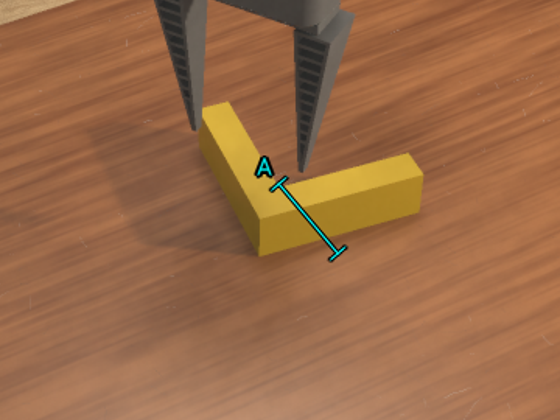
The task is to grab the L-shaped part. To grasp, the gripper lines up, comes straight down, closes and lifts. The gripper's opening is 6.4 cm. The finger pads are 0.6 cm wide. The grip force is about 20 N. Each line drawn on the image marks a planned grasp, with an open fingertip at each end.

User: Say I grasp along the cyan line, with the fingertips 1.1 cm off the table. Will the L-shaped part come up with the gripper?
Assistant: Yes.
